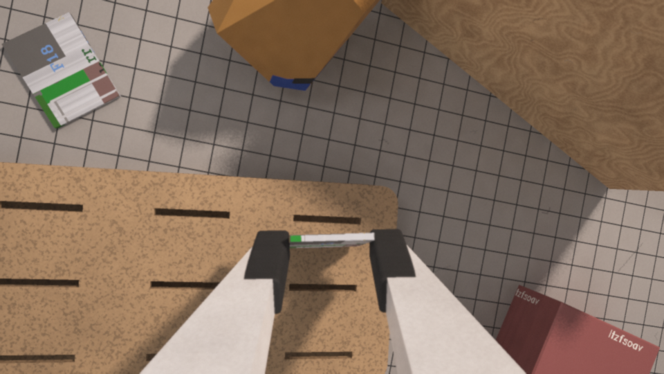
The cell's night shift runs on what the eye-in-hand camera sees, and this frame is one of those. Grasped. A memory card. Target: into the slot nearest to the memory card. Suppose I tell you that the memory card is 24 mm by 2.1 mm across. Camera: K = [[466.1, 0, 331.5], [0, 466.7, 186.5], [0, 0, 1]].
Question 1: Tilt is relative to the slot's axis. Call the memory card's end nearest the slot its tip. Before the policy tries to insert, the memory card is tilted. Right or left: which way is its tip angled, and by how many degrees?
Right, 6 degrees
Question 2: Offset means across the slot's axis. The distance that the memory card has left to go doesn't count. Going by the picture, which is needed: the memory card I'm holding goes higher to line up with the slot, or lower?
higher
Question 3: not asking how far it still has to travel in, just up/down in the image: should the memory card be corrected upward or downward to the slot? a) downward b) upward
b
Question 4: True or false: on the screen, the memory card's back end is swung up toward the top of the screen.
True
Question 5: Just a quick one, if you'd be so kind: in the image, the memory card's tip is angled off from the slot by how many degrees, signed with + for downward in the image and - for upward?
+12°
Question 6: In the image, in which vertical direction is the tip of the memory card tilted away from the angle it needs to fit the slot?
Down
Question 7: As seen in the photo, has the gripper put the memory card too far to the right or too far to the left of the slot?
It has put it too far to the left.
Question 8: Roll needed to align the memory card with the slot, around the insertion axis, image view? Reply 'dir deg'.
cw 4
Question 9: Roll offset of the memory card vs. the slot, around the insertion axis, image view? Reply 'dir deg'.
ccw 4
